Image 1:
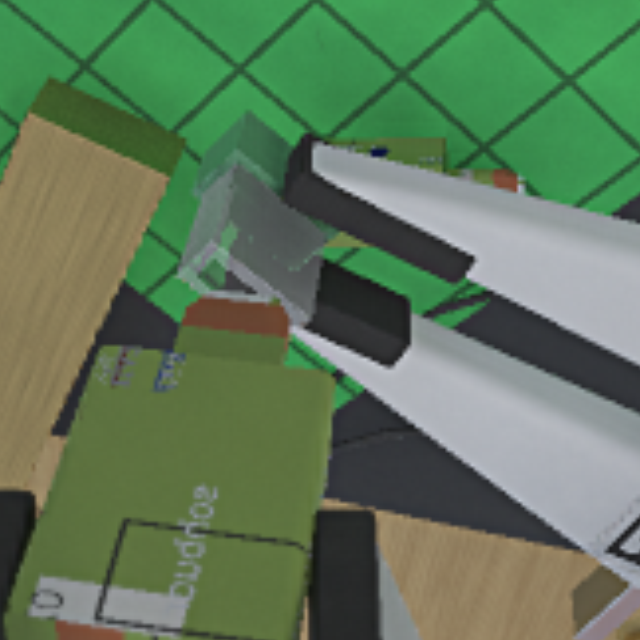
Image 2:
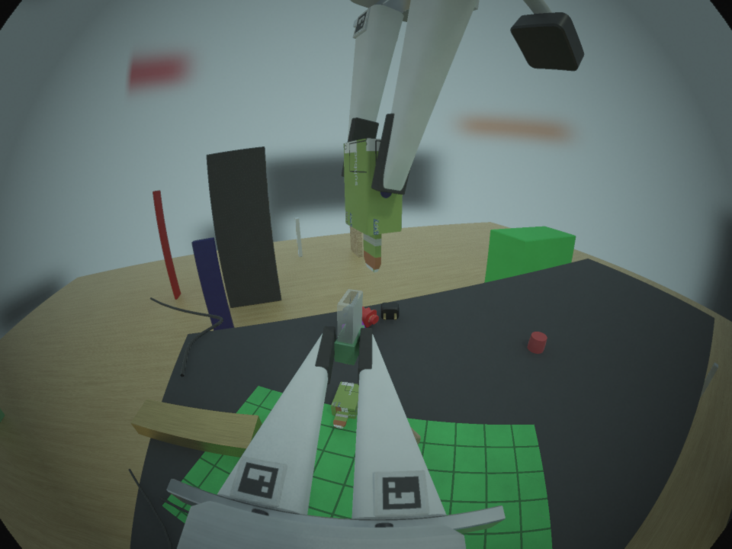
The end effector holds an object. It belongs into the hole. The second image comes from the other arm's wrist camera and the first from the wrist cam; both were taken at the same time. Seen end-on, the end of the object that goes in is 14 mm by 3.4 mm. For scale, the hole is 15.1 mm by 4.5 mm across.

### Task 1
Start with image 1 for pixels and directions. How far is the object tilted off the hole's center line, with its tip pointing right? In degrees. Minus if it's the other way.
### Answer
0
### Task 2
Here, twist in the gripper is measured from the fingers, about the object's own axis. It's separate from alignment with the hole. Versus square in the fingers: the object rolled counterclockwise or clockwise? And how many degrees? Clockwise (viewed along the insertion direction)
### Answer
0 degrees
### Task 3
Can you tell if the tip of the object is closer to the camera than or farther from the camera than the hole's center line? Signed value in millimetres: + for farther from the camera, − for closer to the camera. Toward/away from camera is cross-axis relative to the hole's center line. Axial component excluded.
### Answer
-11.3
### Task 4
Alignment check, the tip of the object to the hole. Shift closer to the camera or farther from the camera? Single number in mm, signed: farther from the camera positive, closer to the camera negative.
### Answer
11.3
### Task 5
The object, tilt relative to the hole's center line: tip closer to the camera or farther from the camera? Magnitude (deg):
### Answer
3 degrees closer
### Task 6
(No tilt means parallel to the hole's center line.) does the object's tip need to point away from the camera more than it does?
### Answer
yes
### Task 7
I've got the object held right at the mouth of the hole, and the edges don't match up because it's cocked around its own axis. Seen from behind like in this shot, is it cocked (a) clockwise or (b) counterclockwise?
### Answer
b
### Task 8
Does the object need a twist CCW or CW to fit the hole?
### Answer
It needs a 38° twist CW.
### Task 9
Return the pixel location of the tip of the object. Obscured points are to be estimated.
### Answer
[244, 299]
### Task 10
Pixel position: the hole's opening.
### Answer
[243, 298]
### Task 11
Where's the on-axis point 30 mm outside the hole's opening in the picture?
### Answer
[211, 428]
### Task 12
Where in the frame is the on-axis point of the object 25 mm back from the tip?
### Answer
[212, 424]
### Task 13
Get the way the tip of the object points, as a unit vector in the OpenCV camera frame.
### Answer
[0.14, -0.58, 0.80]
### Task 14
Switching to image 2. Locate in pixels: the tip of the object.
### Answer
[372, 269]
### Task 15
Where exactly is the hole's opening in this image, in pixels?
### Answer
[350, 297]
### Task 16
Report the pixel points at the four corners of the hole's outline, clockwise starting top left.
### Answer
[350, 290], [358, 291], [350, 304], [342, 302]
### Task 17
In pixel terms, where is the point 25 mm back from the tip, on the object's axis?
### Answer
[372, 222]
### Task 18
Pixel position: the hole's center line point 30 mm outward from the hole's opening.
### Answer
[351, 243]
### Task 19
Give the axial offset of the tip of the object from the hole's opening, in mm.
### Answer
15.5
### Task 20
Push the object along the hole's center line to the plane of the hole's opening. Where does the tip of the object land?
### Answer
[370, 295]
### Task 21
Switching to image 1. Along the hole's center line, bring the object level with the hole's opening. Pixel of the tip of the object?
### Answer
[259, 238]
